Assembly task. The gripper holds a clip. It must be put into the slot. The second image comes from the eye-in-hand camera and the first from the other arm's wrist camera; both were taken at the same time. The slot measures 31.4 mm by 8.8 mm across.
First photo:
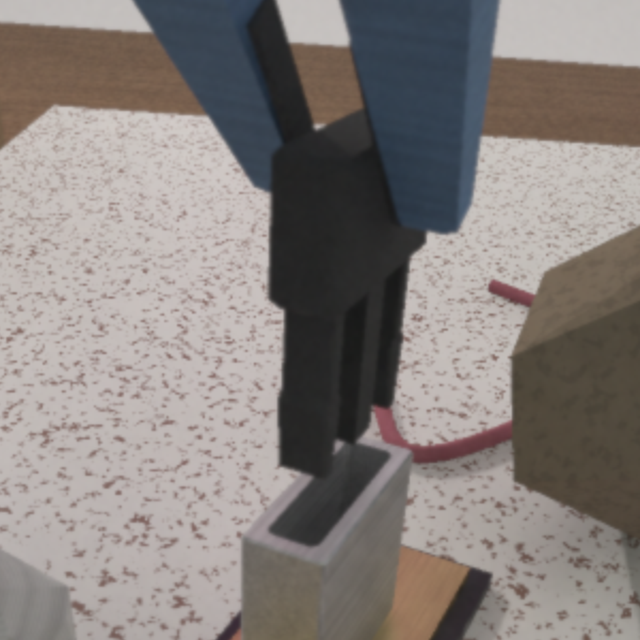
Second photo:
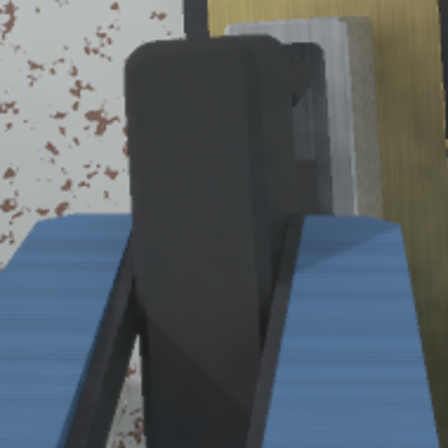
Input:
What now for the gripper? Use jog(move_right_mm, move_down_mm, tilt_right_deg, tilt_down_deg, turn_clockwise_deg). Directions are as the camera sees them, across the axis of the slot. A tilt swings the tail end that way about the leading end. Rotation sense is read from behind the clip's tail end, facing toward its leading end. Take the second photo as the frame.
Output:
jog(-0.2, 0.1, 0, 0, 0)

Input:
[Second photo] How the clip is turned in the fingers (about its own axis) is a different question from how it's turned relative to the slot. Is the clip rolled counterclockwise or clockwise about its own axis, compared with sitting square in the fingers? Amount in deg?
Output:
4 degrees counterclockwise
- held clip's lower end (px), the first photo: [339, 432]
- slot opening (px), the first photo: [333, 490]
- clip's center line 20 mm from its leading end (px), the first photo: [349, 309]
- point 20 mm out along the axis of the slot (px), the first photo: [341, 378]
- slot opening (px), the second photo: [294, 177]
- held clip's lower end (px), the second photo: [282, 188]
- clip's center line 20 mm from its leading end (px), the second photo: [251, 214]
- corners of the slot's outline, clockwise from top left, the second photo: [248, 45], [323, 41], [340, 308], [264, 313]
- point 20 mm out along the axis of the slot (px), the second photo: [267, 200]
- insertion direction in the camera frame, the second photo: [0.00, 0.00, 1.00]
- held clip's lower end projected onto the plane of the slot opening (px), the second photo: [296, 176]
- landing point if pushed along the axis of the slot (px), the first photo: [335, 490]
